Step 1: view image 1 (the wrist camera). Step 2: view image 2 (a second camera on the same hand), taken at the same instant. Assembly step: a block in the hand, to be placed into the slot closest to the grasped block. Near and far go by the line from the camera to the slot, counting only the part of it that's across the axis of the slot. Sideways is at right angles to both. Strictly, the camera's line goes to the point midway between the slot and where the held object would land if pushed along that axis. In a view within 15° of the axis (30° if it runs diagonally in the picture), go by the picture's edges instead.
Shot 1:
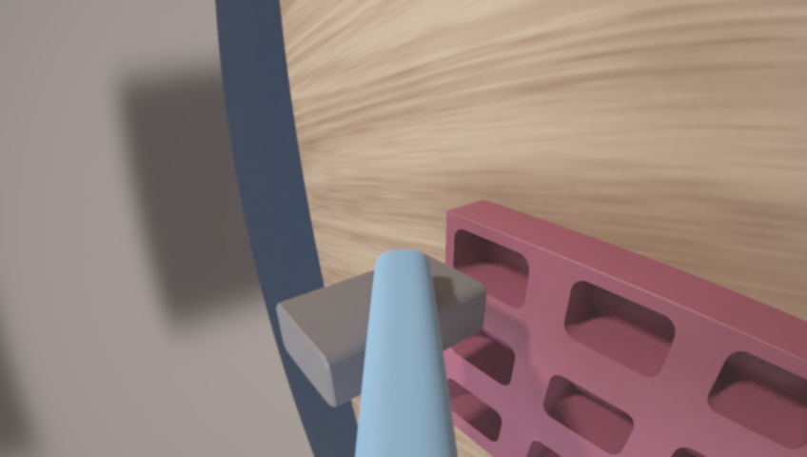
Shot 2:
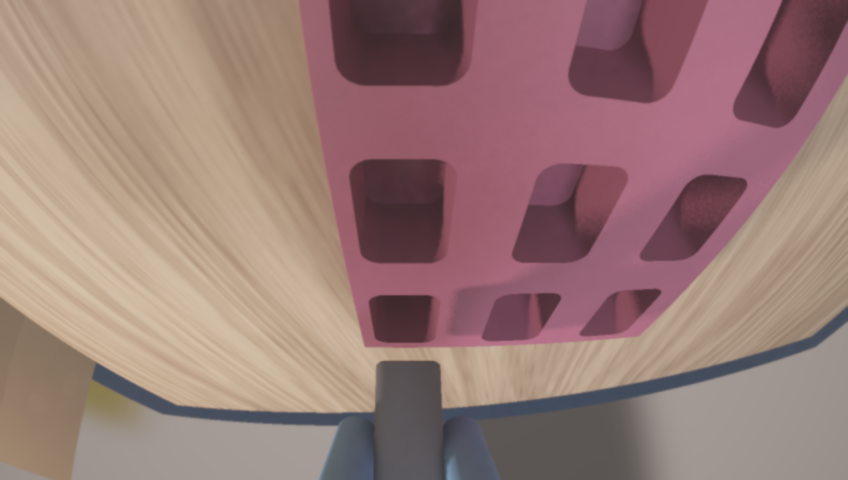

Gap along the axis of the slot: 22 mm
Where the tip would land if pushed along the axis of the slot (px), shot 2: [408, 320]
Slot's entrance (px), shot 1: [487, 267]
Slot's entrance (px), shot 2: [404, 321]
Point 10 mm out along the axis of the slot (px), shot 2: [404, 346]
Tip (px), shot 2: [408, 377]
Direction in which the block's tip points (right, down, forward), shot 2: [-0.02, -0.80, 0.60]
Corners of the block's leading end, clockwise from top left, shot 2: [378, 360], [438, 360], [432, 391], [384, 391]
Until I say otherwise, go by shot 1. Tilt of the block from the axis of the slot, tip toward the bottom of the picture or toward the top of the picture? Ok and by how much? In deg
0.0°
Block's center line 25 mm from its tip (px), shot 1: [397, 313]
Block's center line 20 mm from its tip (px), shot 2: [408, 434]
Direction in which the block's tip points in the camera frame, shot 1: [0.79, -0.24, 0.56]
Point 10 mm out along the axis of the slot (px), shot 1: [471, 275]
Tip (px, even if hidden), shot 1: [450, 289]
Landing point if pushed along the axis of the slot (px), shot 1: [489, 271]
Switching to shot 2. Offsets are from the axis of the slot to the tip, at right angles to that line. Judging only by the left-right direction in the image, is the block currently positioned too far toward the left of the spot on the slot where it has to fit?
No
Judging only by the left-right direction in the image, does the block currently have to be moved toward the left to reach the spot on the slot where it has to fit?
Yes
